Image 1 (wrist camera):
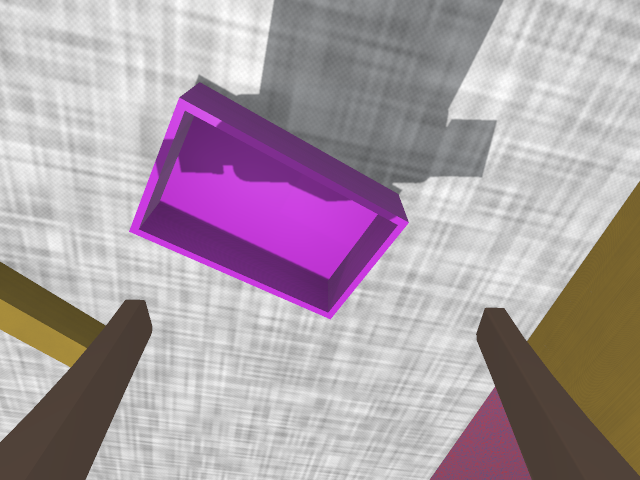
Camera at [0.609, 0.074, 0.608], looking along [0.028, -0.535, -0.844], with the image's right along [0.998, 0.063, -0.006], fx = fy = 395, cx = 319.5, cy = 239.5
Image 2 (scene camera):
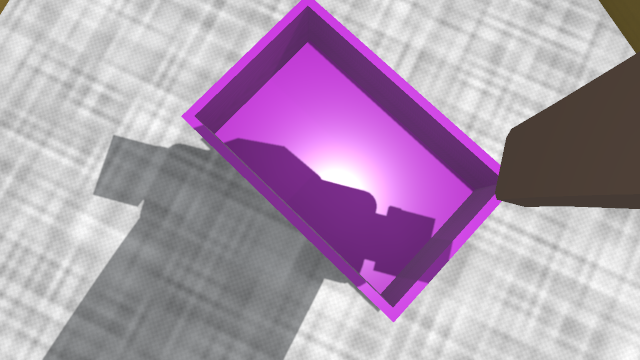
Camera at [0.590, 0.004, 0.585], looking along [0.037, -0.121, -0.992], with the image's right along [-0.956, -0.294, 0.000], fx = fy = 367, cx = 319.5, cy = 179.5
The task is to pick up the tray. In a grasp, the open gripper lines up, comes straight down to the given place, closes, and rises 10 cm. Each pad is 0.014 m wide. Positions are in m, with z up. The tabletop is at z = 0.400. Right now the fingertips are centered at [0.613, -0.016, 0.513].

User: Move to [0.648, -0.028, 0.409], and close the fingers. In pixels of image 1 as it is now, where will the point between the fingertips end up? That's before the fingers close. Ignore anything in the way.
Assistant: [378, 208]

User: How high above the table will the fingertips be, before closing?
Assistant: 0.009 m

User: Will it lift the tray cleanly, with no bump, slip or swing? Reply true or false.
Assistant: true

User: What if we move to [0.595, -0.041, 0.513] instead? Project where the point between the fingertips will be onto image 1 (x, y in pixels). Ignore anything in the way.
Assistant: [262, 366]

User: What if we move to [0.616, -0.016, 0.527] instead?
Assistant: [323, 351]

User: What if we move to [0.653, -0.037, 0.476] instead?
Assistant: [406, 296]

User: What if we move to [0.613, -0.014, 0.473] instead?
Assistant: [317, 245]

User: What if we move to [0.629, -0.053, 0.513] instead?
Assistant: [353, 392]

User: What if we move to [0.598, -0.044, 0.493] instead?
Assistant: [276, 330]

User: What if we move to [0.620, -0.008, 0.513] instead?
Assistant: [339, 299]

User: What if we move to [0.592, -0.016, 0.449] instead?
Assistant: [271, 218]
